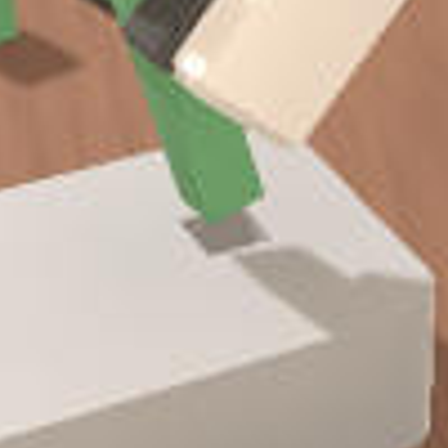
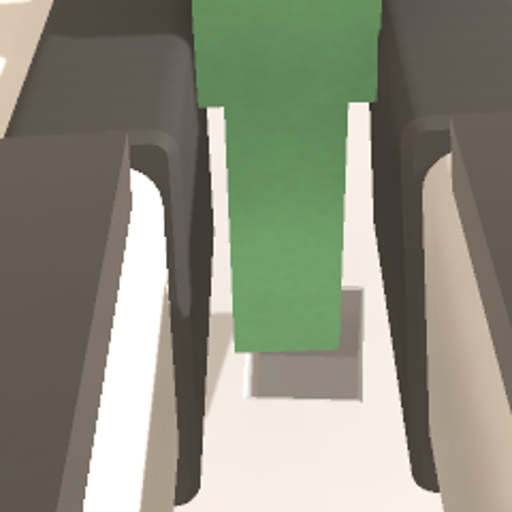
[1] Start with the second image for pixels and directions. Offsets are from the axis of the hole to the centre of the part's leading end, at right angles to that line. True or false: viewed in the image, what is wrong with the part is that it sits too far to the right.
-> False
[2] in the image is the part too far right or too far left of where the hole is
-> too far left
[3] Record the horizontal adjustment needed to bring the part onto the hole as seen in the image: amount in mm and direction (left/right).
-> 1 mm right
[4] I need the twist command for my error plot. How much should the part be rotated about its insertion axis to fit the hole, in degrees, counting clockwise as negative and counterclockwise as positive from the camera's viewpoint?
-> -4.6°
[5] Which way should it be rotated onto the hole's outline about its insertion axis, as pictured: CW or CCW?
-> CW
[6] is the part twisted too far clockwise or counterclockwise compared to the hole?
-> counterclockwise
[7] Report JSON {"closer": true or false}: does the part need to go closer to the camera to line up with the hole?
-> {"closer": true}
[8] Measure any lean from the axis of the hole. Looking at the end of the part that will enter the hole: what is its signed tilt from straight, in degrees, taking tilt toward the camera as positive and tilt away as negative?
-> 13.8°
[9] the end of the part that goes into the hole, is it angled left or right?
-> left
